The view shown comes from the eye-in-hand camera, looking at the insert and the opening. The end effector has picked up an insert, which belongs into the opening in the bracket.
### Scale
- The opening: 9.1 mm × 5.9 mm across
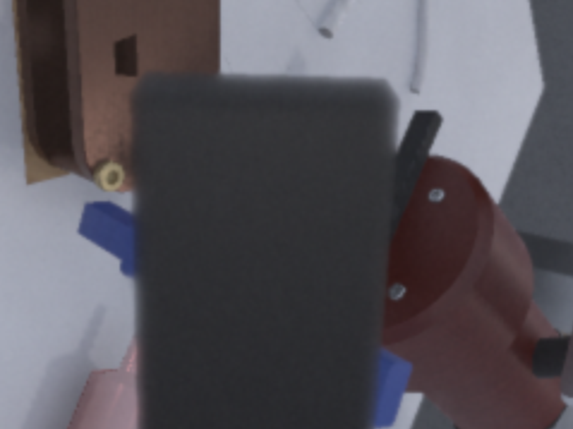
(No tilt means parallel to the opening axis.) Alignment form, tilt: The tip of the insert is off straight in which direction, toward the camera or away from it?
The tip is off straight by 4° away from the camera.
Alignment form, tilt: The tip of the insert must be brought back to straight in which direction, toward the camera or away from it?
The tip must be brought back 4° toward the camera.
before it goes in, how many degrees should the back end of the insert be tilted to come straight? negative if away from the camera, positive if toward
-4°
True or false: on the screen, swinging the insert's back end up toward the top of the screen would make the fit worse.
False
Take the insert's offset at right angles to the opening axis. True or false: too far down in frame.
True
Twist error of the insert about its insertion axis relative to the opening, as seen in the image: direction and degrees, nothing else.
clockwise 20°
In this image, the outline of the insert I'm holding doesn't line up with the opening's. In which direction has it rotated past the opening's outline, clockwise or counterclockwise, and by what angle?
Clockwise, 20°.
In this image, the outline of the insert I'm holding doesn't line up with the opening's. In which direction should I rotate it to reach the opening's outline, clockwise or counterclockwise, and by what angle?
Counterclockwise, 20°.
